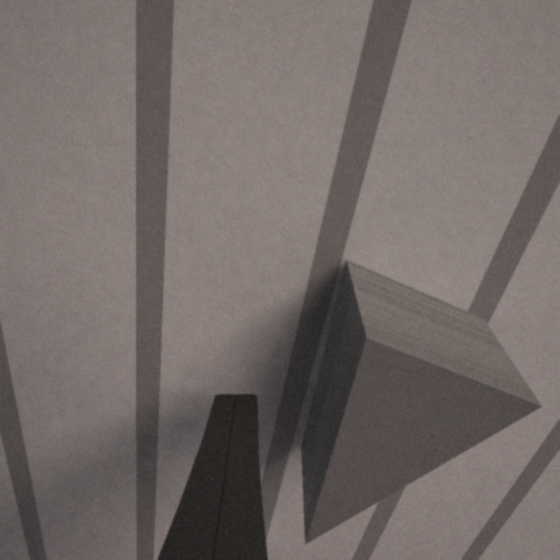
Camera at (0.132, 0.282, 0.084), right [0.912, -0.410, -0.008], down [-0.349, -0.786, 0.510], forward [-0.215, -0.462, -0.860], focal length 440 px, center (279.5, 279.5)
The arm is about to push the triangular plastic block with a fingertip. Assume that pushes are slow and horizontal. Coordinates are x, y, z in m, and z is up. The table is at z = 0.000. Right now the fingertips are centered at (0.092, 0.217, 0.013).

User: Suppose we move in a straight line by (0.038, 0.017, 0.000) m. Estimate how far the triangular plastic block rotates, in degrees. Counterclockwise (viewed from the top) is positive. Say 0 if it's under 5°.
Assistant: -18
